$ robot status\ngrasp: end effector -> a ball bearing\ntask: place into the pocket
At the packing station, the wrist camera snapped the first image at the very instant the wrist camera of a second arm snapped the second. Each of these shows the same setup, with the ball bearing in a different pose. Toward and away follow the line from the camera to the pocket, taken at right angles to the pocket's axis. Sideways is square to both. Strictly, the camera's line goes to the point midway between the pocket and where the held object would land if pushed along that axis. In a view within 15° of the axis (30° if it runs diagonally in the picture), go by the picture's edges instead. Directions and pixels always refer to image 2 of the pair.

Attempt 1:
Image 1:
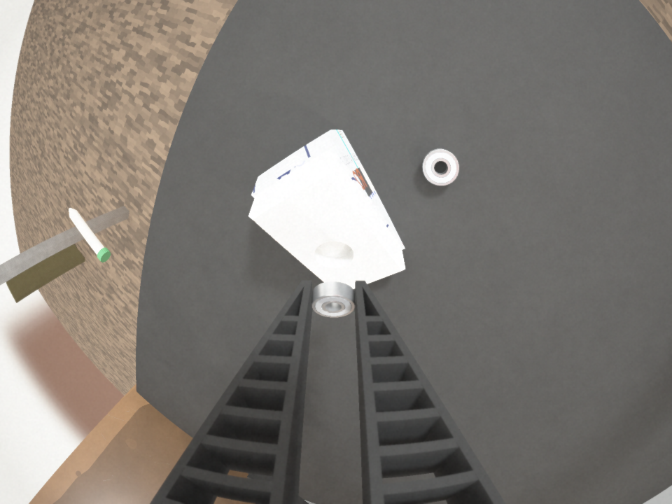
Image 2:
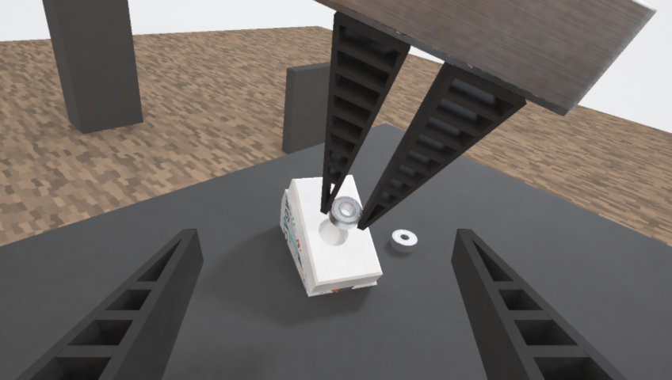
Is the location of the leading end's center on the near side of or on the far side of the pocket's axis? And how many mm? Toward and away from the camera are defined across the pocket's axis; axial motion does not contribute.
0.0 mm
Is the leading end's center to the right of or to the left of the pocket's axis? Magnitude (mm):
0.0 mm
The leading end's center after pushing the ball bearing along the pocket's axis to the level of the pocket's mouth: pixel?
(333,231)
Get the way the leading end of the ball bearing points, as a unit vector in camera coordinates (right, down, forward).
[-0.27, 0.51, 0.82]

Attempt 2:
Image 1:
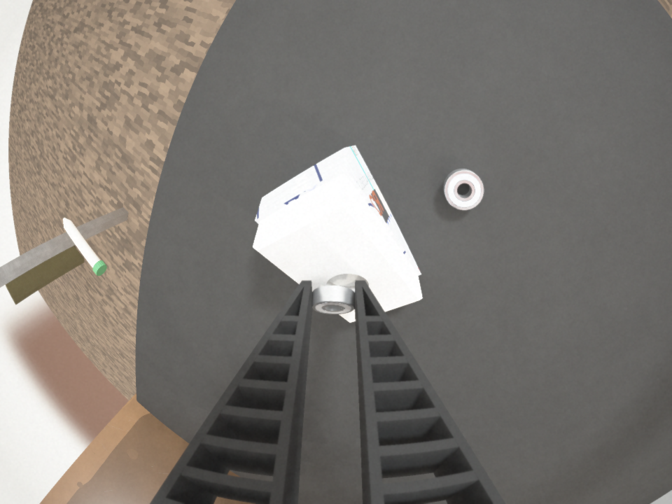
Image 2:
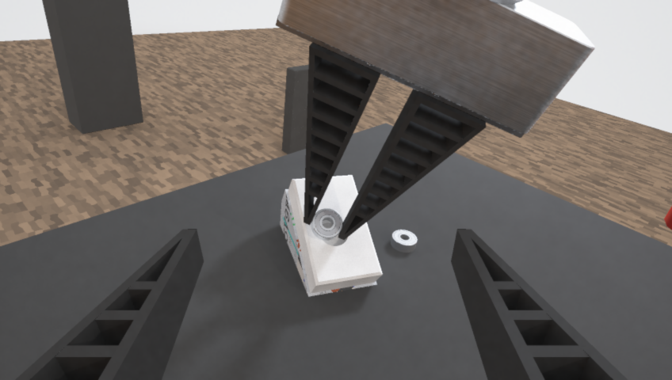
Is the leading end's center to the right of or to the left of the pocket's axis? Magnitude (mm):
left, 6.7 mm
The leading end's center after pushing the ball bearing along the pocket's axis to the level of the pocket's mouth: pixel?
(324,228)
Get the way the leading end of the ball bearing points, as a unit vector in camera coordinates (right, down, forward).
[-0.17, 0.33, 0.93]

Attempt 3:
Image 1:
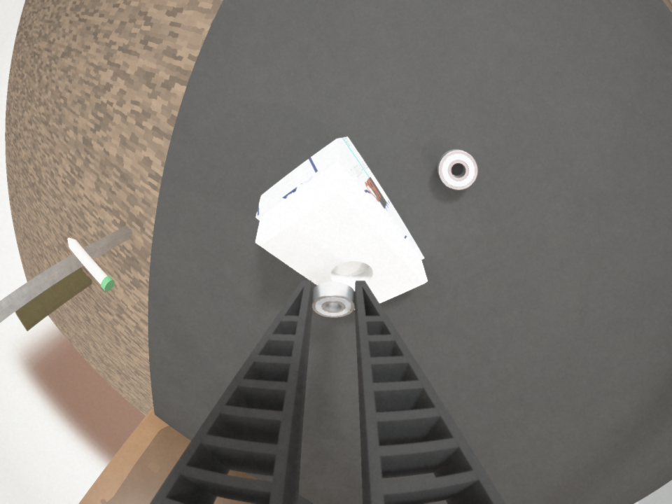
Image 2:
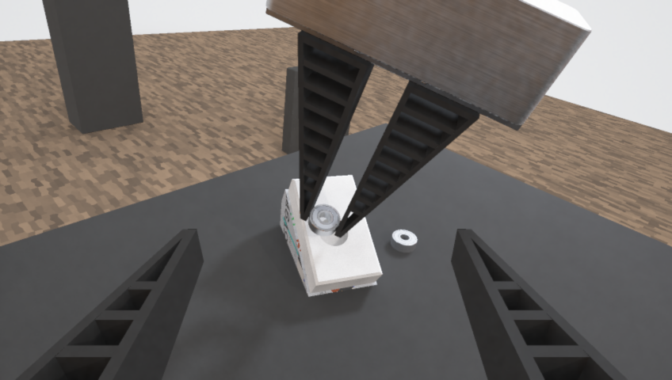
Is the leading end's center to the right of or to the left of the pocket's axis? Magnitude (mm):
left, 9.4 mm
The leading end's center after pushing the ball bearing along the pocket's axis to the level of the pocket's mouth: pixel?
(319,228)
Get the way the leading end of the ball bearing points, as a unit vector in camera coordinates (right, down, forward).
[-0.22, 0.53, 0.82]

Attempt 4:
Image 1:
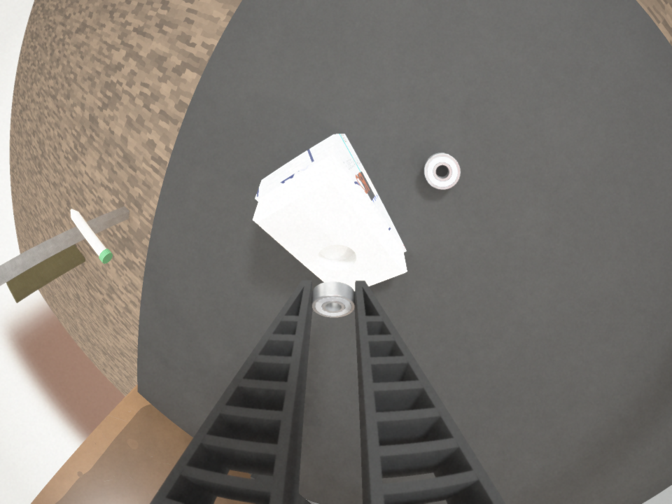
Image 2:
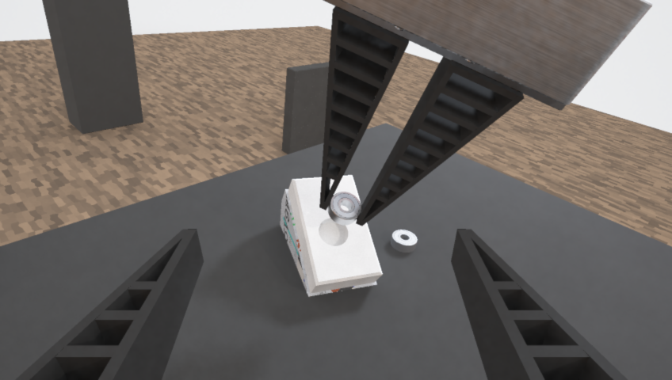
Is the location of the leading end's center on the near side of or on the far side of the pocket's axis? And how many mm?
far side, 2.4 mm
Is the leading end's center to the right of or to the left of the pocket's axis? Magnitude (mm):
left, 2.0 mm
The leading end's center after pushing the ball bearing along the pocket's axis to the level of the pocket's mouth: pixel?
(332,227)
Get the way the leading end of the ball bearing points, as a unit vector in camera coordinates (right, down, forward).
[-0.27, 0.51, 0.82]

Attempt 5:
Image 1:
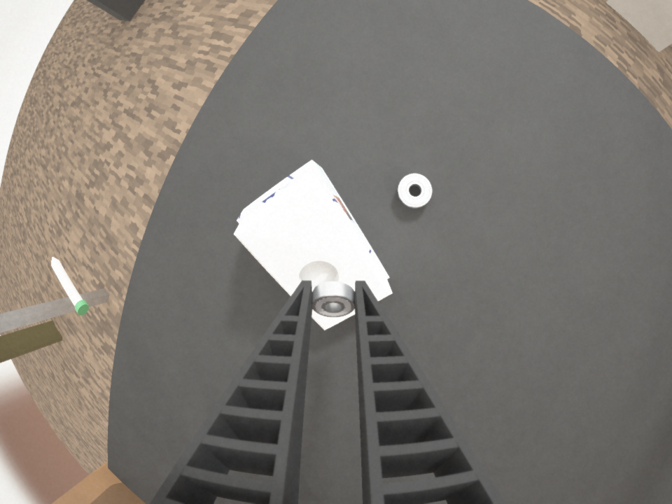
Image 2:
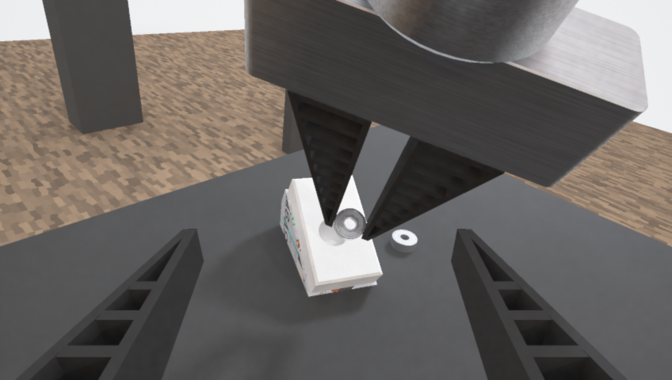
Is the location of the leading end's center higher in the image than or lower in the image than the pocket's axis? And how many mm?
lower, 1.5 mm
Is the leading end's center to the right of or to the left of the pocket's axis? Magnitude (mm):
right, 6.6 mm
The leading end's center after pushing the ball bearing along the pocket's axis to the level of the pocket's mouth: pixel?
(342,234)
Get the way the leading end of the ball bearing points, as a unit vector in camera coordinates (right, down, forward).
[-0.07, 0.26, 0.96]
